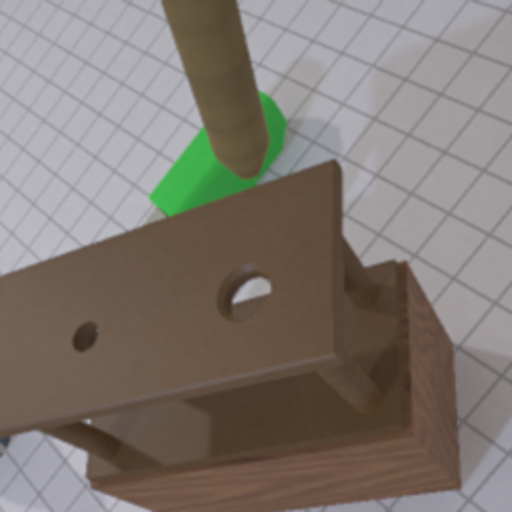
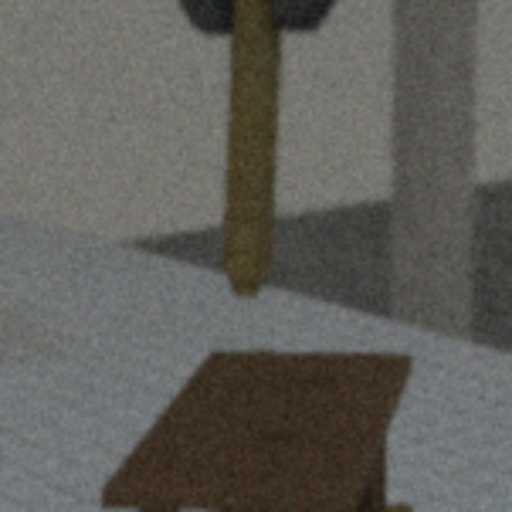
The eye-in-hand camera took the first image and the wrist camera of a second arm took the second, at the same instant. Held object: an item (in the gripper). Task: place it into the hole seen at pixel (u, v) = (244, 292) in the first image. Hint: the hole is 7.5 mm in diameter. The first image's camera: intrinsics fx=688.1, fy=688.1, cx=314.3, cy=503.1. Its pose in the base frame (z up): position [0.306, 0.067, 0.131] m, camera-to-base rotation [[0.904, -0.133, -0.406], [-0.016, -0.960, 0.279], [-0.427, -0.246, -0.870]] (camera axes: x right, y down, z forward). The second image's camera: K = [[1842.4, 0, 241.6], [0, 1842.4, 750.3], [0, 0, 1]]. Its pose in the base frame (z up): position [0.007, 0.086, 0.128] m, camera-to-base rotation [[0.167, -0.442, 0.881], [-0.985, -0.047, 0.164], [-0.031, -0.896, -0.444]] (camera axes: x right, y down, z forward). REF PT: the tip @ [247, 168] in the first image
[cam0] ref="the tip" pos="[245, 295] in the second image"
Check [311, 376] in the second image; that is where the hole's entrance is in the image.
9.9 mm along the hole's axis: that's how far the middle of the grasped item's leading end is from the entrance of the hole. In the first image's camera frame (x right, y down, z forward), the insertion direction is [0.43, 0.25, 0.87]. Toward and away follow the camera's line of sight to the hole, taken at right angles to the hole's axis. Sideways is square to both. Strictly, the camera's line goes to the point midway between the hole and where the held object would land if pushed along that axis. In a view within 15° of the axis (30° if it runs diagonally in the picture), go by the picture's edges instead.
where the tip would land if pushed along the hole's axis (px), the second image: [247, 364]
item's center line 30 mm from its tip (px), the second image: [254, 77]
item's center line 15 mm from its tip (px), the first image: [217, 65]
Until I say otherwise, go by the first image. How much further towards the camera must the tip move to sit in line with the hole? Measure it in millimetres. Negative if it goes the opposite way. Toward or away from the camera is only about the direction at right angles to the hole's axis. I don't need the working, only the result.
4.9
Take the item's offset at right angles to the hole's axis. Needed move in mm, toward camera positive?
4.9 mm
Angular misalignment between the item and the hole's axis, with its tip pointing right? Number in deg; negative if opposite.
-15
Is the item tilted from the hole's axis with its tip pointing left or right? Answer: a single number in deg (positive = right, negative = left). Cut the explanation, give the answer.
-15
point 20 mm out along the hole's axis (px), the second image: [309, 232]
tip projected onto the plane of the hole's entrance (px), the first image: [284, 216]
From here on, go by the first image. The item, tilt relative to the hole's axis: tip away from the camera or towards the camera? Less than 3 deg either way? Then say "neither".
away
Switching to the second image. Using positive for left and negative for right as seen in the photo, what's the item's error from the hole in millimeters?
+9.1 mm
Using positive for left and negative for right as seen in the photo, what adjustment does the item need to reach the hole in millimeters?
-9.1 mm
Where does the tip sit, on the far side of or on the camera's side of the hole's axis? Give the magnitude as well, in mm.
far side, 7.8 mm
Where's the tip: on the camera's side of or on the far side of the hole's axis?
far side
